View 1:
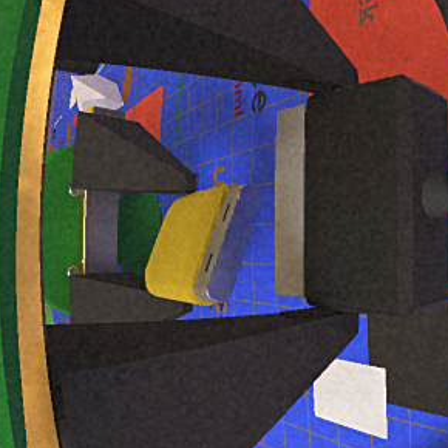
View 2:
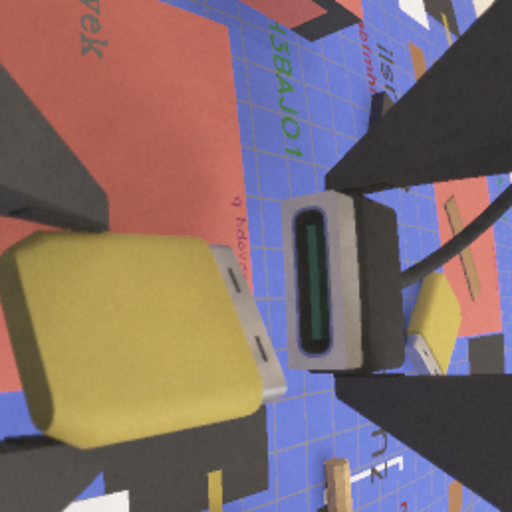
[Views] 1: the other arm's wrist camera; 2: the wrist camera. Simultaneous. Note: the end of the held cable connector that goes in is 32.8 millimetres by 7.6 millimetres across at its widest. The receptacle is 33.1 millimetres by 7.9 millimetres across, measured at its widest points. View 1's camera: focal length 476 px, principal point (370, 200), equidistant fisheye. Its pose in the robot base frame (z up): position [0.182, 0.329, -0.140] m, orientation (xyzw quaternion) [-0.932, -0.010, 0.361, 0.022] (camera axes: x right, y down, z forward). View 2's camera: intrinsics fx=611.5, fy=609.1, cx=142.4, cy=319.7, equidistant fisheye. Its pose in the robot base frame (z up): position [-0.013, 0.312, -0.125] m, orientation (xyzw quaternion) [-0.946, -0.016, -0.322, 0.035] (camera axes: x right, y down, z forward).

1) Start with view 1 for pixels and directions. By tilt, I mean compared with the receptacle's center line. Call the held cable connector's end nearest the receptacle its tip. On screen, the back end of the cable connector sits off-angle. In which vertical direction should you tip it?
Up

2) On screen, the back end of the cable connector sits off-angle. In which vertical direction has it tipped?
Down

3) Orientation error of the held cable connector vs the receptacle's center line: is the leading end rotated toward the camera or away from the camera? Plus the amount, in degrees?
7 degrees toward

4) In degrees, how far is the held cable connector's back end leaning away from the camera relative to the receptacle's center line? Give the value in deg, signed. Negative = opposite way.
+7

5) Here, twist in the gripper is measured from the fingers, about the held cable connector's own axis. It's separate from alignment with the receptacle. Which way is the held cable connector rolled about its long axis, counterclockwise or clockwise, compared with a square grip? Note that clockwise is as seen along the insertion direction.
Counterclockwise

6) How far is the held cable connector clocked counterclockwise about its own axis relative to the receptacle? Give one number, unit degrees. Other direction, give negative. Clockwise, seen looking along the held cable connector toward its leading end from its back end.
+23
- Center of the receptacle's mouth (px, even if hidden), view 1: (299, 202)
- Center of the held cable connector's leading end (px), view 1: (235, 242)
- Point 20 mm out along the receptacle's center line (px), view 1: (244, 205)
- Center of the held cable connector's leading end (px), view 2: (247, 321)
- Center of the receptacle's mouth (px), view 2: (312, 281)
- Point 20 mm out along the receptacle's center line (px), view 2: (262, 274)
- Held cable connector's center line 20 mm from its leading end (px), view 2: (168, 327)
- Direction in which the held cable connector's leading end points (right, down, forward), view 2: [0.80, -0.05, 0.60]
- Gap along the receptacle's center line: 24.6 mm
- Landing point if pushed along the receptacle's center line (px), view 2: (311, 323)
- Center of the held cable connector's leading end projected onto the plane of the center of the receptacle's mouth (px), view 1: (302, 244)
